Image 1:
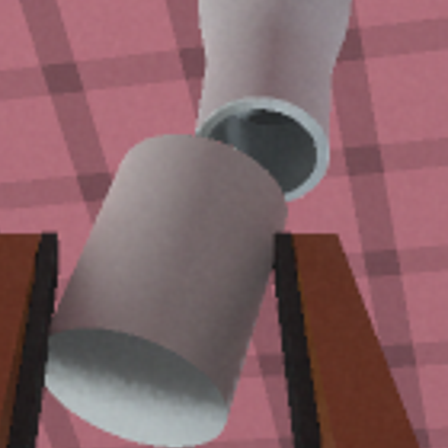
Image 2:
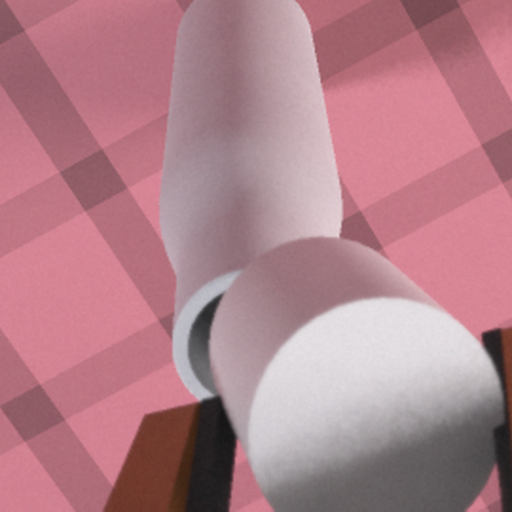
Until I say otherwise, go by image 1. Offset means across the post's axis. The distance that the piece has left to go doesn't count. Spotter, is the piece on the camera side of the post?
No
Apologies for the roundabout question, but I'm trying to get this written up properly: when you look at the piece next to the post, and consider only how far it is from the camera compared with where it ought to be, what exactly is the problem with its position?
It's too far from the camera
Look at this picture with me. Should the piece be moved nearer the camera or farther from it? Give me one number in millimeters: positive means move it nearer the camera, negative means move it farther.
+2.1 mm
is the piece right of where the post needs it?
no
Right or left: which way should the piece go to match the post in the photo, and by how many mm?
Right, 6.6 mm
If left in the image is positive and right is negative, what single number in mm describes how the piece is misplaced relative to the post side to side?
+6.6 mm
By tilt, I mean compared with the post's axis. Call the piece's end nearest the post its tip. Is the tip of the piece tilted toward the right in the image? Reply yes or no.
yes
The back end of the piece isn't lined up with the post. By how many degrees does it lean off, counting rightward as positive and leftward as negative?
-10°
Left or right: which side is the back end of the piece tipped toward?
Left
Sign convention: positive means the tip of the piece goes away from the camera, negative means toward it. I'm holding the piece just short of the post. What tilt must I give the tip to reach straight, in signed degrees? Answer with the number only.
11
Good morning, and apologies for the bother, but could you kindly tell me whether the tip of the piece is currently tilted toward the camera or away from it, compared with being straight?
Toward
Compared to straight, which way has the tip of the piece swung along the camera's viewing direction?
Toward the camera
